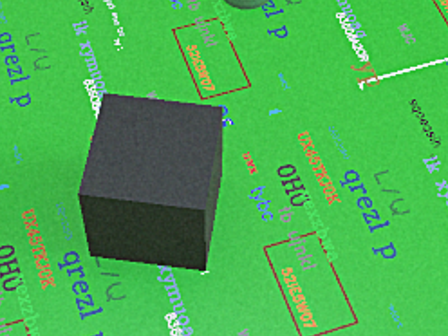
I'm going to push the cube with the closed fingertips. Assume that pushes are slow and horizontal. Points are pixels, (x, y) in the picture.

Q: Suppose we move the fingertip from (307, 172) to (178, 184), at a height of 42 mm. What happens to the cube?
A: It slides, and turns clockwise by about 5° (seen from above).
